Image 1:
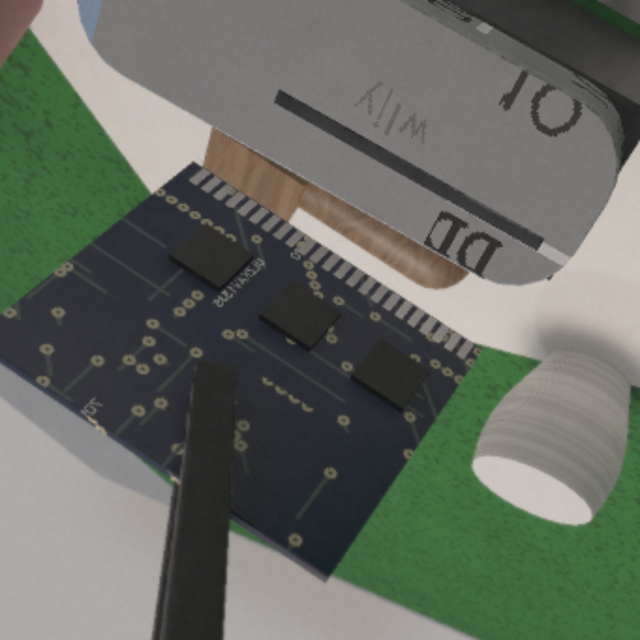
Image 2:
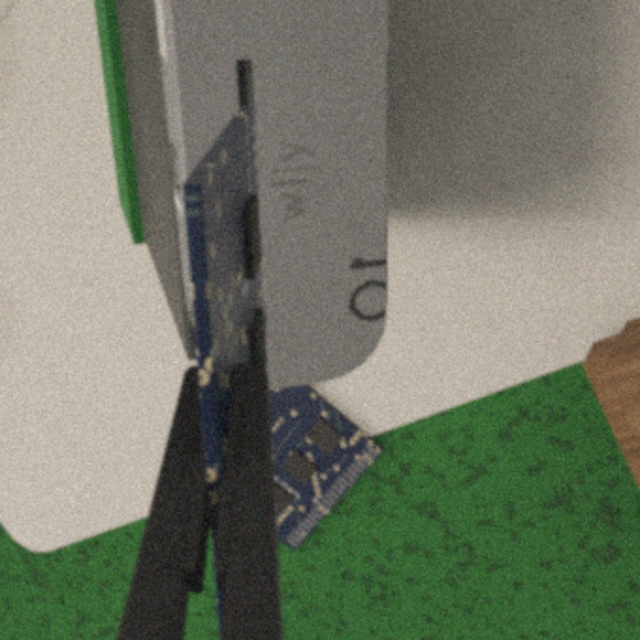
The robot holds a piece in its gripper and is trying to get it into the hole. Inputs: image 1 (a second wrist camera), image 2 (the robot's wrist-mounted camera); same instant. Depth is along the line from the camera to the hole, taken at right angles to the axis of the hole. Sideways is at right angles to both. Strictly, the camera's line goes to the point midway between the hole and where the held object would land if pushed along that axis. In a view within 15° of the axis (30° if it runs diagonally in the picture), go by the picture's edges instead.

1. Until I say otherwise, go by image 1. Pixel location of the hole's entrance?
(408, 170)
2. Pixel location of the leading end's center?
(335, 257)
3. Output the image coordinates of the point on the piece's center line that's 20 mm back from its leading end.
(260, 338)
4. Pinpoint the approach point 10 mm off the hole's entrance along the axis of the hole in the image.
(393, 186)
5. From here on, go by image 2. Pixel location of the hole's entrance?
(254, 223)
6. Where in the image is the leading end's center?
(258, 295)
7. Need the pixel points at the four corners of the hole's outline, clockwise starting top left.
(235, 59), (252, 58), (269, 362), (255, 364)
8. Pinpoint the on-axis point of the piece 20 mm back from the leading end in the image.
(240, 349)
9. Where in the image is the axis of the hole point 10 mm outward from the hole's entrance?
(267, 245)
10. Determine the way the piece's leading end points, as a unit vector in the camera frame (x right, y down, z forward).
[0.00, -0.44, 0.90]
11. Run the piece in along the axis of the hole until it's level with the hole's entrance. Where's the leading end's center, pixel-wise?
(218, 220)
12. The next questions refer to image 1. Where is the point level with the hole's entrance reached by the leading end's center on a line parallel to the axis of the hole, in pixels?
(388, 197)
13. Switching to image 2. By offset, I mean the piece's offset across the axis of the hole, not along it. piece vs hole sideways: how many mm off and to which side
5 mm, left
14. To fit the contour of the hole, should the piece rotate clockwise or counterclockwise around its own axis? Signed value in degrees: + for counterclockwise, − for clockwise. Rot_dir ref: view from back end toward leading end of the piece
1
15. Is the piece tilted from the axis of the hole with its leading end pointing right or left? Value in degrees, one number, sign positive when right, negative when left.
13
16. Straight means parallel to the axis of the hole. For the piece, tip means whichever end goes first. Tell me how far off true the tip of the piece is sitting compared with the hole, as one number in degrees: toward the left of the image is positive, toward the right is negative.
-13°
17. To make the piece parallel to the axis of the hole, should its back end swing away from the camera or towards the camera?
away
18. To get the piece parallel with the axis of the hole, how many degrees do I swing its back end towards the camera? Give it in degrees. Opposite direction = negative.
-13
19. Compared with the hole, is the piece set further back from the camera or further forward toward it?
Further forward
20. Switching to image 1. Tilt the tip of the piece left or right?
Left
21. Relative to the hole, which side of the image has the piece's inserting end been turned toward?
Right
